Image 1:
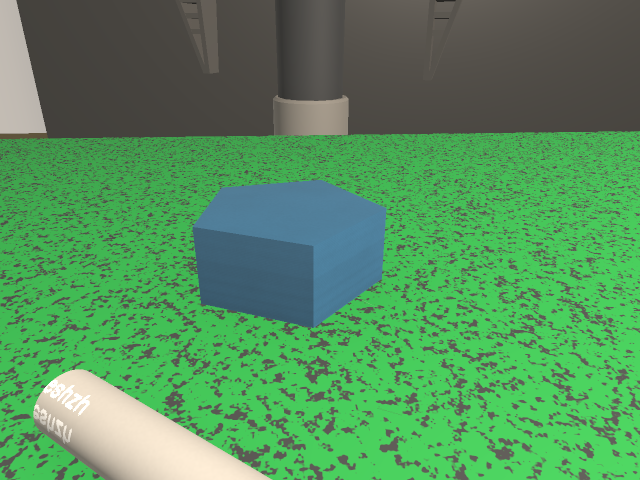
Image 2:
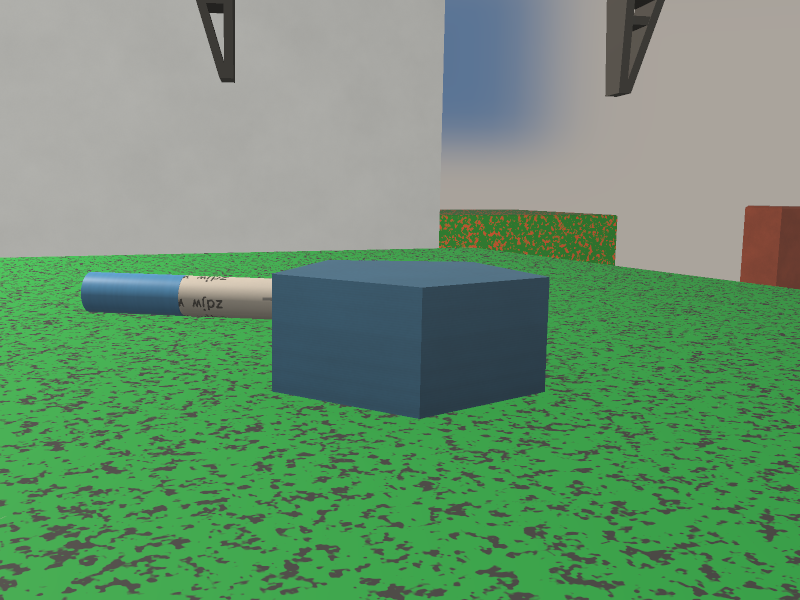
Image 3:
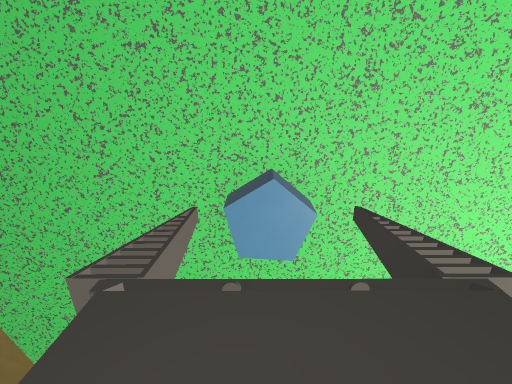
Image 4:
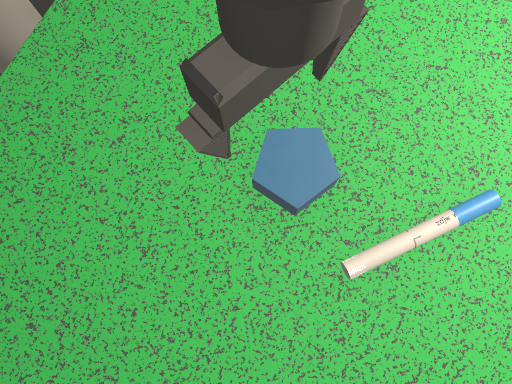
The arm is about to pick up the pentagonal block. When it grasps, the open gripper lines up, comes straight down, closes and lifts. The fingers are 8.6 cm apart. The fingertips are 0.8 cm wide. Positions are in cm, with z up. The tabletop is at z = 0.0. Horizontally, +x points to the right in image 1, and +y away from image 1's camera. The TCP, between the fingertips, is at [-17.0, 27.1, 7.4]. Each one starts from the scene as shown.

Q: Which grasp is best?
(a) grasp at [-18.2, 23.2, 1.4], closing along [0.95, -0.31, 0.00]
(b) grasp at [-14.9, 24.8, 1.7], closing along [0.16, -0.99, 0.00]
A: (a)

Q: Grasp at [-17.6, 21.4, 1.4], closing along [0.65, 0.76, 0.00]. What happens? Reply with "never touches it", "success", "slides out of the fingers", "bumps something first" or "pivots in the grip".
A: bumps something first

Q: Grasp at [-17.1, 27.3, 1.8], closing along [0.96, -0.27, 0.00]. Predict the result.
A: It slips out as the fingers close.

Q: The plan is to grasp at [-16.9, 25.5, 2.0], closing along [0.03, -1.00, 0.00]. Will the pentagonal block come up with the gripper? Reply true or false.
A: false

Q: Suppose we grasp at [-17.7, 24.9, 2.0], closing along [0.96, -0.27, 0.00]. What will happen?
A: It's held firmly, and lifts cleanly.

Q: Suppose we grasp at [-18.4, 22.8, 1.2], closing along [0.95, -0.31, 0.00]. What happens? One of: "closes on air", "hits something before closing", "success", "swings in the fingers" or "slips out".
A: success

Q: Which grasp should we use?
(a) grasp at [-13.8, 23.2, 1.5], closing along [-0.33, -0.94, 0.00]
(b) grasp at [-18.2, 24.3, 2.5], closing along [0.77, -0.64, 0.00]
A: (b)

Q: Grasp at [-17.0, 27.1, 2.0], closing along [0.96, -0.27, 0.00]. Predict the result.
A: It slips out as the fingers close.

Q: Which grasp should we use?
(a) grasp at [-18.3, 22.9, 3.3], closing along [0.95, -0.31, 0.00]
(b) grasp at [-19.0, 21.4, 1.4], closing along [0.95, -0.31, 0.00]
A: (b)

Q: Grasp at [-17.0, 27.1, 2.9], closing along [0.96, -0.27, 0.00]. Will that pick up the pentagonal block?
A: No
